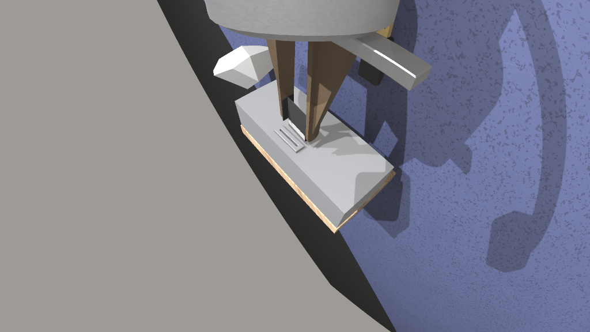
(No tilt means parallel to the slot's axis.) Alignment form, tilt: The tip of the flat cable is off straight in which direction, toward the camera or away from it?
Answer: The tip is off straight by 13° away from the camera.
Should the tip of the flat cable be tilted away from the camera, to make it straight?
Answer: No
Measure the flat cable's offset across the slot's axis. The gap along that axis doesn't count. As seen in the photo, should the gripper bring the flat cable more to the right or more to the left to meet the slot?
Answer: It should bring it more to the left.
